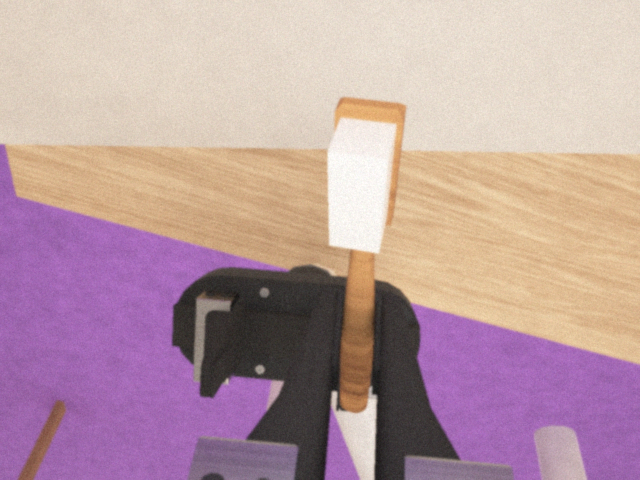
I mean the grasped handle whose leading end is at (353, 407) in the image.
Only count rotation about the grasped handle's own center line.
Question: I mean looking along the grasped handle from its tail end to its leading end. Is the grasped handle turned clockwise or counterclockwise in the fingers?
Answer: clockwise
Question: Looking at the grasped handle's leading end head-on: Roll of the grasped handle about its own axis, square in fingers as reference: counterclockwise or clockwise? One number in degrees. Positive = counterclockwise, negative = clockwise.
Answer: 8
